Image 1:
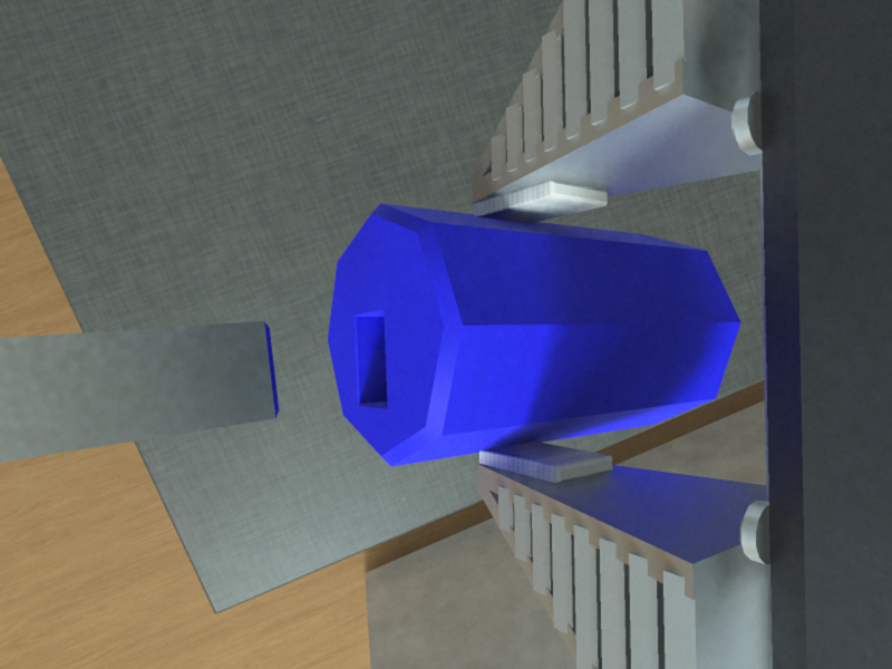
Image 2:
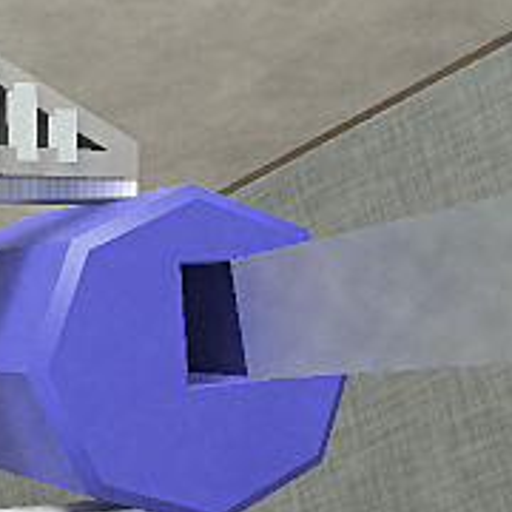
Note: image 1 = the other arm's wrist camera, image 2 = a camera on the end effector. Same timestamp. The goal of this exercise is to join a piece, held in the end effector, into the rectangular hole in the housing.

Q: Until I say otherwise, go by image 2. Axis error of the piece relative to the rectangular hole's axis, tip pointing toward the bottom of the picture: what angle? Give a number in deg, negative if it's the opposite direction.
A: +3

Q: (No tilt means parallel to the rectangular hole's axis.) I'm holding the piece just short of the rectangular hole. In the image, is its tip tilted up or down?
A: Down

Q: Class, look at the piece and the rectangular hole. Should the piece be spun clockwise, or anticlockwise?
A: clockwise

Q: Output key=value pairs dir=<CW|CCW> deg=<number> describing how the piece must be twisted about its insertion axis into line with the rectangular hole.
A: dir=CW deg=4

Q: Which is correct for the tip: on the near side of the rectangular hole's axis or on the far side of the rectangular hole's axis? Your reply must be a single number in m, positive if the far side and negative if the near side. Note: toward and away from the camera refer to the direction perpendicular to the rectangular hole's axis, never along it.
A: -0.0014

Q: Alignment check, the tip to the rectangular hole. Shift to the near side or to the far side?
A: Far side
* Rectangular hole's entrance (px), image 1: x=370, y=359
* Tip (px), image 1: x=266, y=371
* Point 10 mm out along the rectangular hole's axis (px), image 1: x=305, y=362
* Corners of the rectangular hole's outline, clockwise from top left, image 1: x=354, y=316, x=382, y=311, x=386, y=406, x=358, y=404
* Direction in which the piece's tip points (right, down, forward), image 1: [0.82, -0.08, 0.57]
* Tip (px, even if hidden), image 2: x=272, y=314
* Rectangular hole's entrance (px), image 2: x=225, y=321
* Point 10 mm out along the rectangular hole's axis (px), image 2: x=261, y=322
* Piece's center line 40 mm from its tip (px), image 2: x=470, y=285
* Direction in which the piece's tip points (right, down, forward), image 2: [-0.56, 0.09, 0.82]
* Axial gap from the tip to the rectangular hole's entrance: 0.0159 m
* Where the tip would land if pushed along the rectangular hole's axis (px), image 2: x=213, y=315
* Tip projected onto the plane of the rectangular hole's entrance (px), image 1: x=374, y=365
